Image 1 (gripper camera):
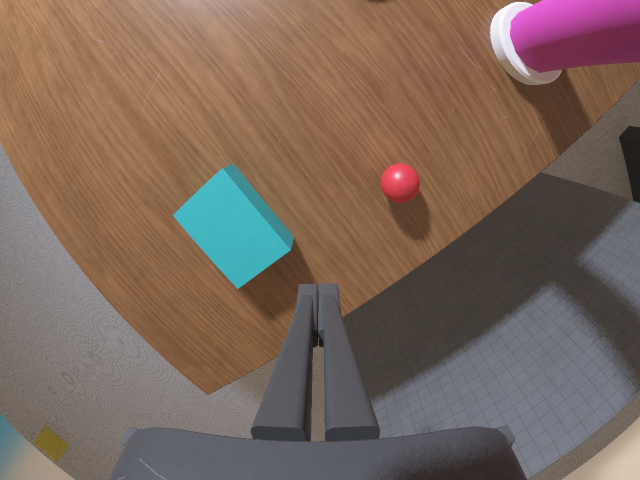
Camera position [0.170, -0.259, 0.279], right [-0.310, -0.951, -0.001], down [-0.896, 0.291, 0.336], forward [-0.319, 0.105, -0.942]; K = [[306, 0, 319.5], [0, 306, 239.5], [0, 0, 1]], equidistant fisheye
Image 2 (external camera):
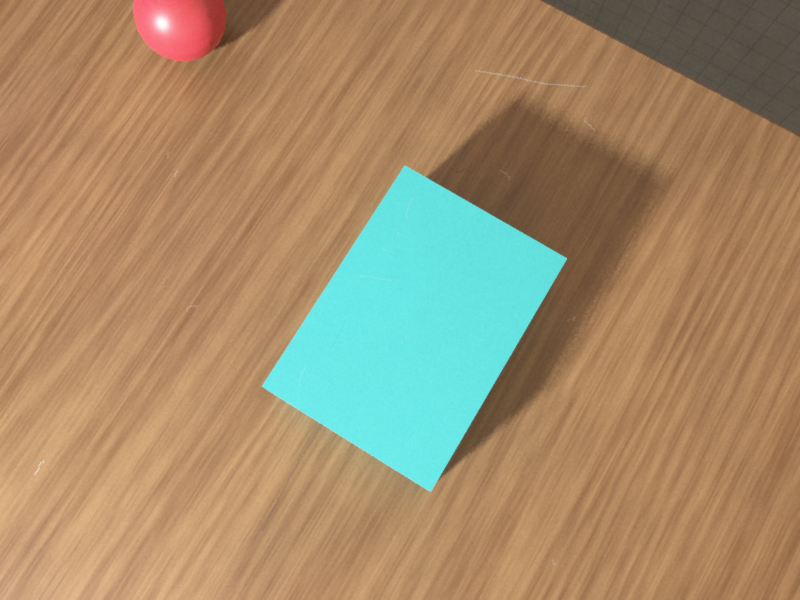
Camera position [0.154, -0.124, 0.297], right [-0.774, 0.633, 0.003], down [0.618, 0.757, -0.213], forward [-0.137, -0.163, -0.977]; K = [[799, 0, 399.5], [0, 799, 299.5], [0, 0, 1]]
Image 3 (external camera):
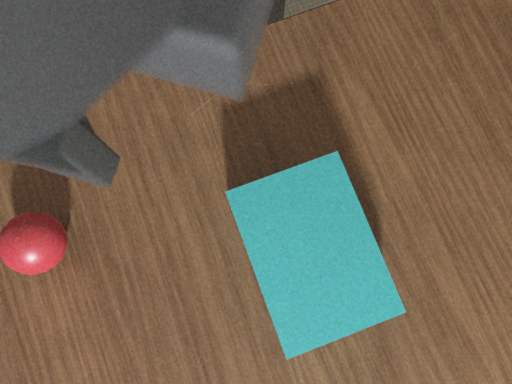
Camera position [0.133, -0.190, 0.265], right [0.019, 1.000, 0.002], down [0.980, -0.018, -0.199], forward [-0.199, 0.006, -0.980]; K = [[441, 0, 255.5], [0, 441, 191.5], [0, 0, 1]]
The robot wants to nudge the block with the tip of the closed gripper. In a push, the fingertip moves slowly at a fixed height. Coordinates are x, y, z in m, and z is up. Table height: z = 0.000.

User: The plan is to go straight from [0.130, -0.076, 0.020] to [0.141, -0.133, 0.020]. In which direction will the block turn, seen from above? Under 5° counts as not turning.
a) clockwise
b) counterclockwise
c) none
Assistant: a
